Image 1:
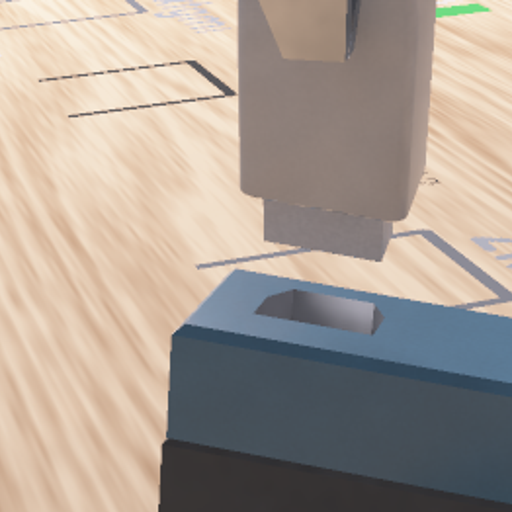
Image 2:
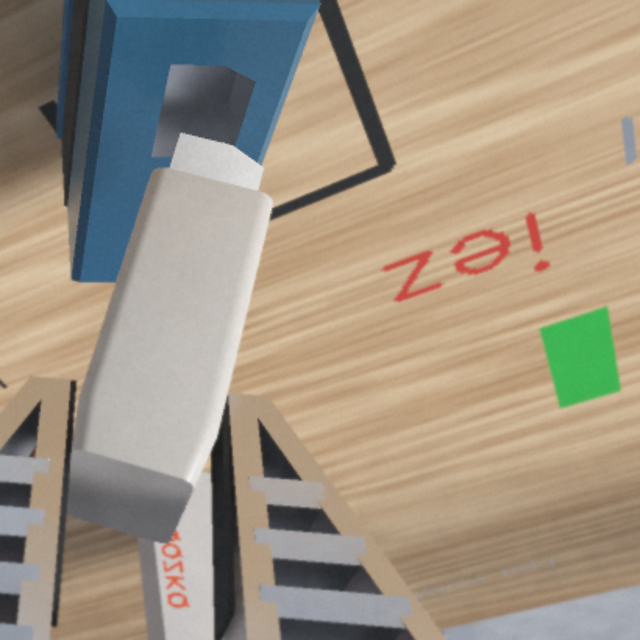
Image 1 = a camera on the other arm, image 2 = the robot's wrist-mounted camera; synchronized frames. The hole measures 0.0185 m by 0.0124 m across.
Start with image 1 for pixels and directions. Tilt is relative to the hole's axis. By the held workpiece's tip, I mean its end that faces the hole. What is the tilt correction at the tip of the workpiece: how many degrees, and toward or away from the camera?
18.5° toward the camera
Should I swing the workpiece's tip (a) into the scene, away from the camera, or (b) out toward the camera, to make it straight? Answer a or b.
b
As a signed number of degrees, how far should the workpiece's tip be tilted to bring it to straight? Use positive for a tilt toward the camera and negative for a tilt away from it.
+18.5°
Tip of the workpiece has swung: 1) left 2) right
2
